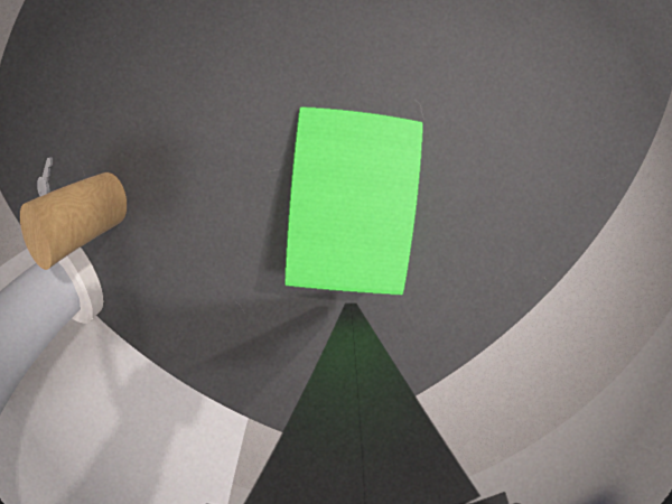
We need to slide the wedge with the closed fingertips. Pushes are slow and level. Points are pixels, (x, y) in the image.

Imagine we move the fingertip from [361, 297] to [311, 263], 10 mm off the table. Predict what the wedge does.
It slides, and turns clockwise by about 15° (seen from above).
